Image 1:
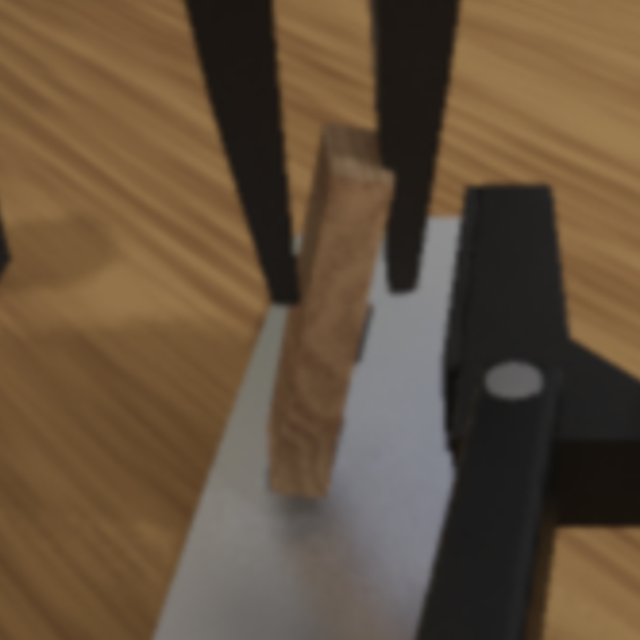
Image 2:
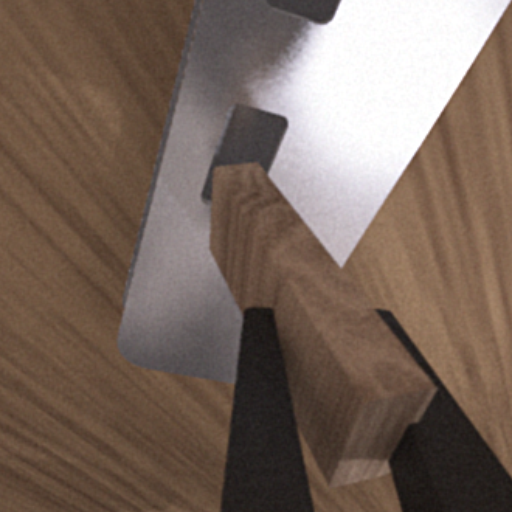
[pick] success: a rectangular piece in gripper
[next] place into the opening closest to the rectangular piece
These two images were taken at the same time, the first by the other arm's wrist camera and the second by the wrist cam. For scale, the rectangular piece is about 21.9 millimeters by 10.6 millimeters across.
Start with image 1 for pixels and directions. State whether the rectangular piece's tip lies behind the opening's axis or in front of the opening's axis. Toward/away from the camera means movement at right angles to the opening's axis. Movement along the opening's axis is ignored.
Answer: in front

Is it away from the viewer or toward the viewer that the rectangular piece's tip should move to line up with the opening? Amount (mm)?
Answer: away, 9 mm

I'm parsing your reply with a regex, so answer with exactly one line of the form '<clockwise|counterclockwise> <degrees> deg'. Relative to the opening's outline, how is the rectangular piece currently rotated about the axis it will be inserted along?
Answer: counterclockwise 14 deg

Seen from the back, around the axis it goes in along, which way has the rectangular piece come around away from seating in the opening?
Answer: Counterclockwise

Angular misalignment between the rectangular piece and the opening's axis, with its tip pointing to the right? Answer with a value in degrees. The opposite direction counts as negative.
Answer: -15

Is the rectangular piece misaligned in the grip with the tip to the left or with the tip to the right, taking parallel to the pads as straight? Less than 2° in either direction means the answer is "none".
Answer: left

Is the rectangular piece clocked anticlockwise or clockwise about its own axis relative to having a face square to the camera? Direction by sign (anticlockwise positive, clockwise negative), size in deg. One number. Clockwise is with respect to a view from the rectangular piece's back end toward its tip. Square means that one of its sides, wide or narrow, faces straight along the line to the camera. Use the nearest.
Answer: 10
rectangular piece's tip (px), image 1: (295, 460)
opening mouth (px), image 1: (304, 451)
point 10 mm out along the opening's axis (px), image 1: (299, 411)
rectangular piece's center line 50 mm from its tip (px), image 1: (340, 230)
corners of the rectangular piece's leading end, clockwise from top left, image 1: (266, 425), (318, 430), (327, 498), (271, 493)
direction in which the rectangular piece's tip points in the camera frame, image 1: [-0.26, 0.86, 0.44]
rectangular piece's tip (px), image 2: (232, 208)
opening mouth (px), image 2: (242, 163)
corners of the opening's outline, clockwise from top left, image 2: (231, 101), (292, 118), (251, 215), (198, 202)
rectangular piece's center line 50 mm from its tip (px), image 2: (329, 364)
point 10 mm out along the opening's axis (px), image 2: (245, 185)
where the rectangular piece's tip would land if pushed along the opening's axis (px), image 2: (231, 197)
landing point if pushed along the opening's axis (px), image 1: (298, 481)
